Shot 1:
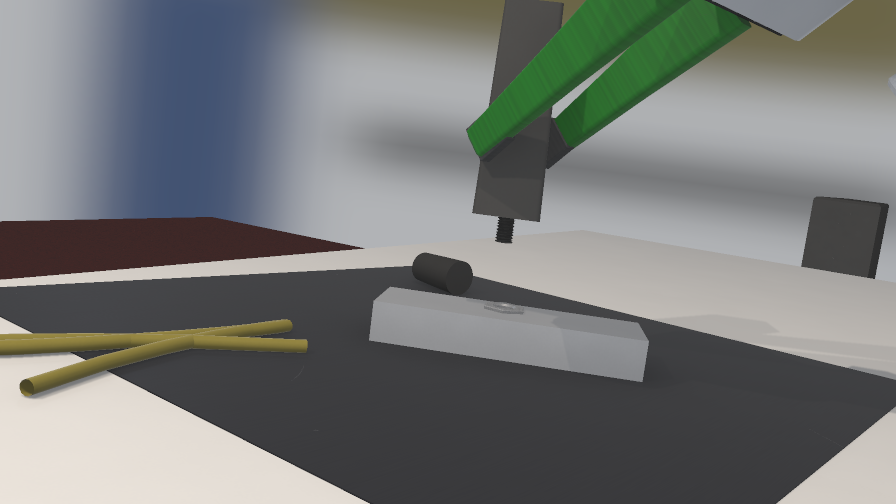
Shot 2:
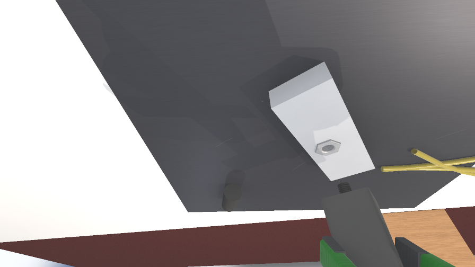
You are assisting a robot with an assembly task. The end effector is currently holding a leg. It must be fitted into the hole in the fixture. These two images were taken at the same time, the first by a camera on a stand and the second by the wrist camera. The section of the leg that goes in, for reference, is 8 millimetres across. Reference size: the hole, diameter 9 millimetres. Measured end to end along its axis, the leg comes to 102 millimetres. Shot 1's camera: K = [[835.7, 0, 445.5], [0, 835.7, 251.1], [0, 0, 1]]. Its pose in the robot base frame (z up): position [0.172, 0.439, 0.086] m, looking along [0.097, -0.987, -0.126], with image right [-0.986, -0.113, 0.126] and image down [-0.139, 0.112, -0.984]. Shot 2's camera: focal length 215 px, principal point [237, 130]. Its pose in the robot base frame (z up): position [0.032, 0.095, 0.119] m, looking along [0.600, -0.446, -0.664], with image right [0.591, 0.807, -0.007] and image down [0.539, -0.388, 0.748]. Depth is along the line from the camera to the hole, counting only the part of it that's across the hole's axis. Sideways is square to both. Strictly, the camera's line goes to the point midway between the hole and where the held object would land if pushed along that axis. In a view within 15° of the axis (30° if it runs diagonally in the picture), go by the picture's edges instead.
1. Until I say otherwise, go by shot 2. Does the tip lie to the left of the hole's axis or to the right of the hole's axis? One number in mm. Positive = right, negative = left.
1.8

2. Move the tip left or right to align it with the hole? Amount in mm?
Left, 1.8 mm

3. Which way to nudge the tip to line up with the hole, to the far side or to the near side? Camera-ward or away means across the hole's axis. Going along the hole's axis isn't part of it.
Near side
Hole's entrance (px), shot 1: [504, 306]
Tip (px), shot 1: [503, 242]
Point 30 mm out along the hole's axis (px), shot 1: [513, 239]
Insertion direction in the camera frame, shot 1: [-0.13, 0.98, 0.13]
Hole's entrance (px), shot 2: [328, 149]
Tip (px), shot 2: [343, 184]
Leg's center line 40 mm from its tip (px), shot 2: [366, 248]
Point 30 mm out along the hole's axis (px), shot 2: [340, 184]
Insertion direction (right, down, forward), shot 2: [0.01, -0.75, 0.66]
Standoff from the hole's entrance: 28.3 mm
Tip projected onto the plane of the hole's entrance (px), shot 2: [331, 151]
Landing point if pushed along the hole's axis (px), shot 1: [494, 305]

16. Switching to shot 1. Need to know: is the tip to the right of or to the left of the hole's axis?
Left

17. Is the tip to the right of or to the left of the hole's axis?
Left
